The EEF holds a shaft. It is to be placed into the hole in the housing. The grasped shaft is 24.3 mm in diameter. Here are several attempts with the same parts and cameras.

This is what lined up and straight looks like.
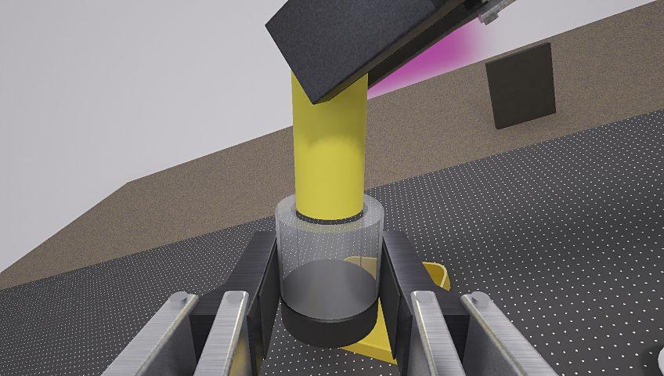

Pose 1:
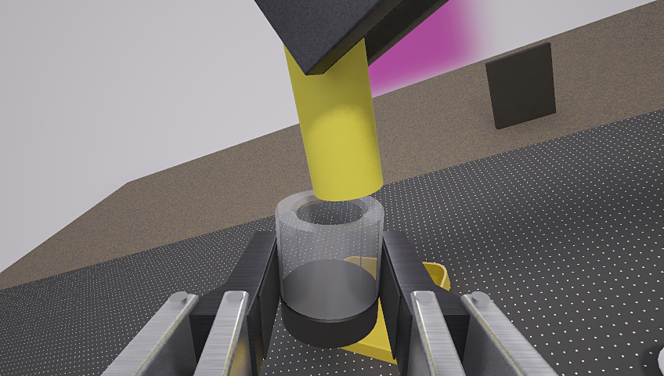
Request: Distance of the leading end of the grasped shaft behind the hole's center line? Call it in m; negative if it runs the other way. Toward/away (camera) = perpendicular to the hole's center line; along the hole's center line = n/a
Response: -0.0025

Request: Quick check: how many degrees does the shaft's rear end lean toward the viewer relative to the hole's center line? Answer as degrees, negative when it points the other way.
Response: -1

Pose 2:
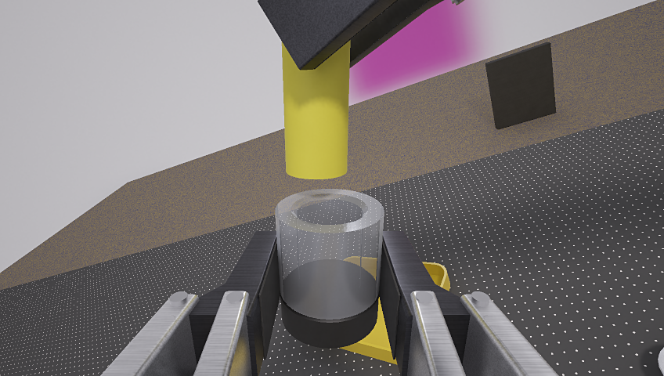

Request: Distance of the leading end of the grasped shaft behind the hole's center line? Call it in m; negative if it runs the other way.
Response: 0.0157

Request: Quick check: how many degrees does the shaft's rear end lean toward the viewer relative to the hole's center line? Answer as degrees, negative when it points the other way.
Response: -2

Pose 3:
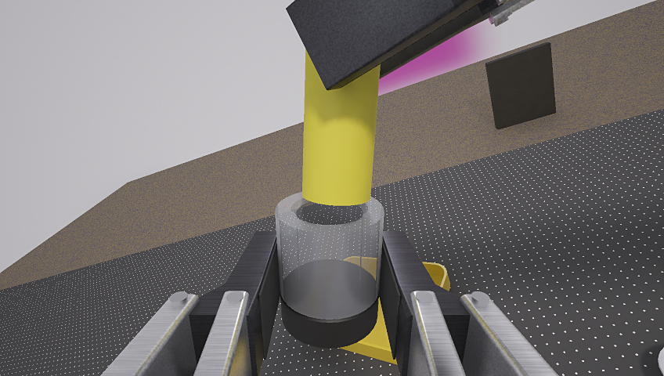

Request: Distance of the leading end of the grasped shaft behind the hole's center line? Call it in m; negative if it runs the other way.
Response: -0.0011

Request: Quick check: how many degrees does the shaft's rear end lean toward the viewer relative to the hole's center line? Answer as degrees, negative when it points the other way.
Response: -6
